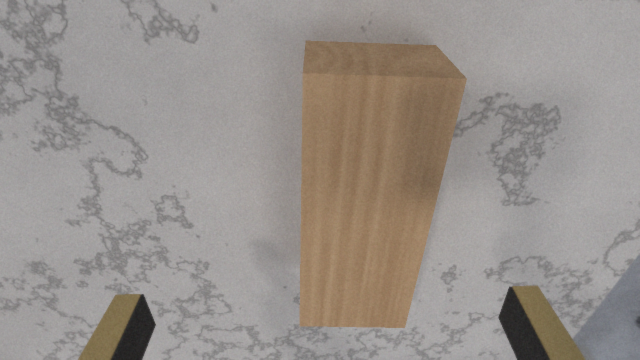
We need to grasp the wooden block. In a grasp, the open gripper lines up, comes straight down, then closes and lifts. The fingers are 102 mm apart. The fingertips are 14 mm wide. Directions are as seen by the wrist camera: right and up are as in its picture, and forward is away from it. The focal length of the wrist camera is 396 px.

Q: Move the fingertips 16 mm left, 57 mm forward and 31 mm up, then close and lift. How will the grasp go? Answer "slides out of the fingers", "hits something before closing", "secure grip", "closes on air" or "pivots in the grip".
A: hits something before closing
